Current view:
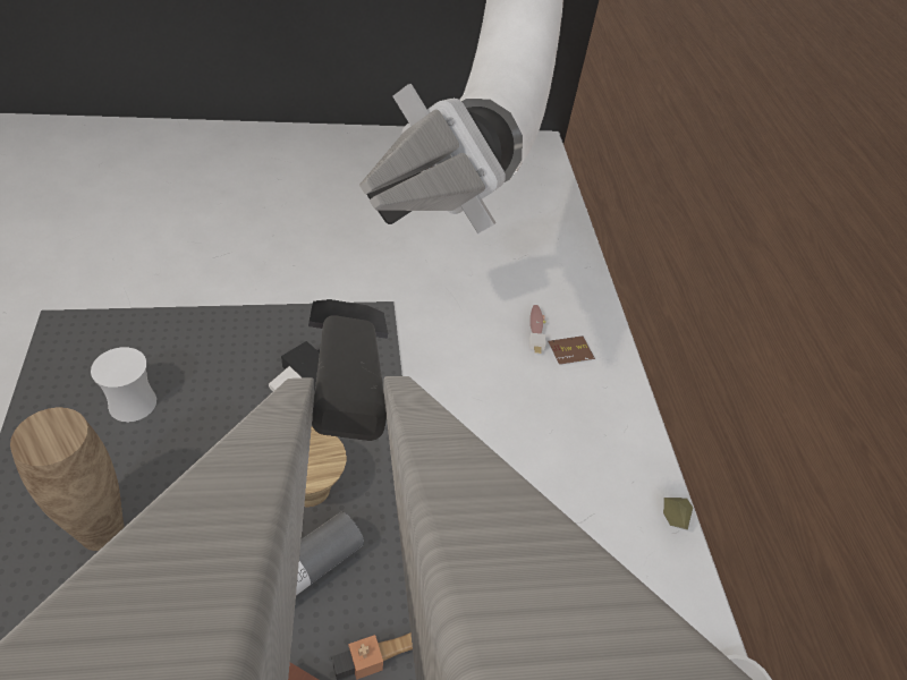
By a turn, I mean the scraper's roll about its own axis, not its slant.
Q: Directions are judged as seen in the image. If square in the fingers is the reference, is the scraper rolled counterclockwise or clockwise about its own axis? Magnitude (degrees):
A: clockwise, 9.7°
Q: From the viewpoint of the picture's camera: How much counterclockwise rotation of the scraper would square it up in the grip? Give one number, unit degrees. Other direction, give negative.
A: 9.7
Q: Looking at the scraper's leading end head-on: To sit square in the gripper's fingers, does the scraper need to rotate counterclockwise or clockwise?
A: clockwise
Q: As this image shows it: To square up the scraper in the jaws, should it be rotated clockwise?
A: no
